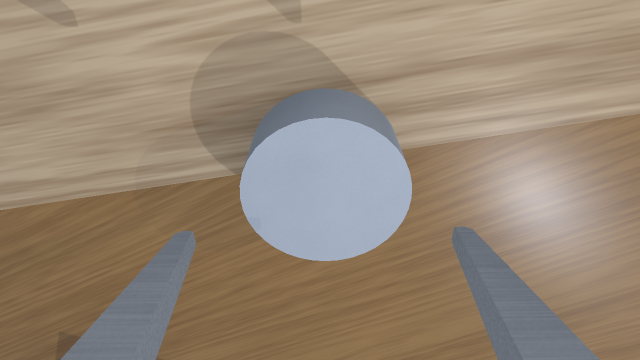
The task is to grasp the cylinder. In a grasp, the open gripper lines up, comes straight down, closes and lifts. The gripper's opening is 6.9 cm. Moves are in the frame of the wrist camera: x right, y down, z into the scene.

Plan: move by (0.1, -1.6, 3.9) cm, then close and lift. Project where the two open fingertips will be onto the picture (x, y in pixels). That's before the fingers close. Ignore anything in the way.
(232, 178) and (420, 175)

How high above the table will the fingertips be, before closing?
1.8 cm

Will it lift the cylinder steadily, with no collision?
Yes
